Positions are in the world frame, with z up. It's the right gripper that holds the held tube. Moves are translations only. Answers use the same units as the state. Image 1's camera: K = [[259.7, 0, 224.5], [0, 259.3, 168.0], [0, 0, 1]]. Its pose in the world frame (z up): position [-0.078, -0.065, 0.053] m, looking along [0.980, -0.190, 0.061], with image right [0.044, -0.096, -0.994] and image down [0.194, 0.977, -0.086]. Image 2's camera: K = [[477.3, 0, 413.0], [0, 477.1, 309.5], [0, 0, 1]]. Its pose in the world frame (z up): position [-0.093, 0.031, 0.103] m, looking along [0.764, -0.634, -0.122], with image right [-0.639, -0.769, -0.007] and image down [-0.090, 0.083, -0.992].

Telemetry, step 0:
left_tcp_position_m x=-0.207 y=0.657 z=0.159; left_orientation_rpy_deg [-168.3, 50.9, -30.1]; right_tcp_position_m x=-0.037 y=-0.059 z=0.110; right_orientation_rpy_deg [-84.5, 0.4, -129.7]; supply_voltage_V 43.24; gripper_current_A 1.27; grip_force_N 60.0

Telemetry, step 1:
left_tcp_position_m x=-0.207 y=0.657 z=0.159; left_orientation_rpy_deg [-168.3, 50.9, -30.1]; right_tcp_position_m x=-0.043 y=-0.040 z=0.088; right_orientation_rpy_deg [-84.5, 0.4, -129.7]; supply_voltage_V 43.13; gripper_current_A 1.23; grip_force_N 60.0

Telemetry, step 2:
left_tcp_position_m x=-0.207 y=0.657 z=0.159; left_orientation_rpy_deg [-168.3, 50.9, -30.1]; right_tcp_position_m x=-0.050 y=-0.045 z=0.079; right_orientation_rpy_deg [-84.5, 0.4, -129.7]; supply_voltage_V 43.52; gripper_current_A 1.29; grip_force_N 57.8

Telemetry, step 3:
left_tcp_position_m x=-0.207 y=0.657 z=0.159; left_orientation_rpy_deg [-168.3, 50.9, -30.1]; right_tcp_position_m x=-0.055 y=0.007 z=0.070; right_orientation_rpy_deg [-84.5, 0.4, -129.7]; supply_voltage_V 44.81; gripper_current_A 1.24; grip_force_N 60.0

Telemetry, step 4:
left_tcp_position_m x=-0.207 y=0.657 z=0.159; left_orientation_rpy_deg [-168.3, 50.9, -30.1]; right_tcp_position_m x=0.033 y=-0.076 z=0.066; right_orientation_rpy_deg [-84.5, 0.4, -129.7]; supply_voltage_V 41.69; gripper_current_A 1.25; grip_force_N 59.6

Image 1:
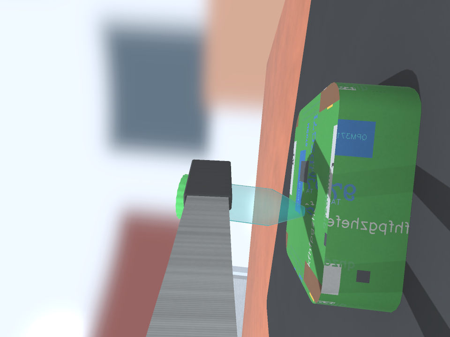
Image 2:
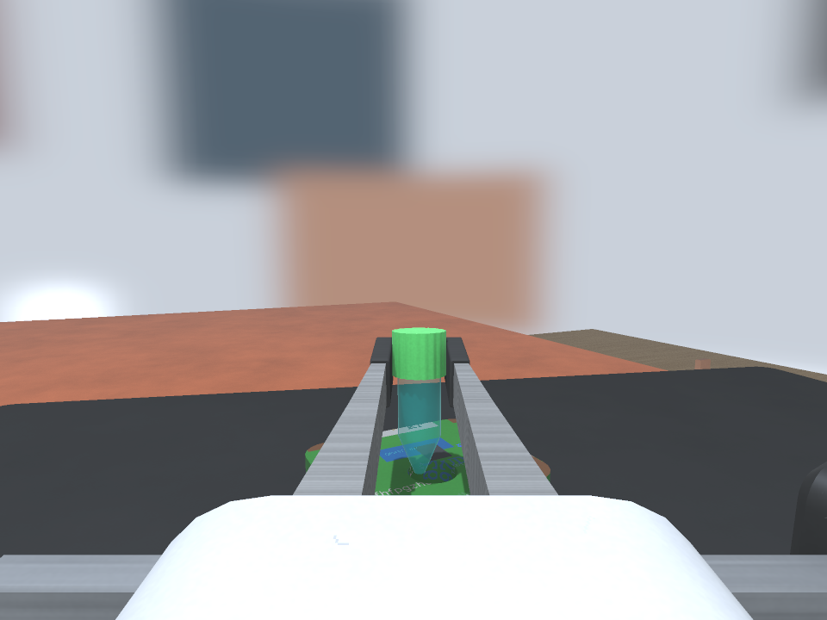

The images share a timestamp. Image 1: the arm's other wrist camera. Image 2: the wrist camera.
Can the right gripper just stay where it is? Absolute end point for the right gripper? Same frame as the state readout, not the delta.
x=0.033 y=-0.076 z=0.066
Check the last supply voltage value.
41.69 V
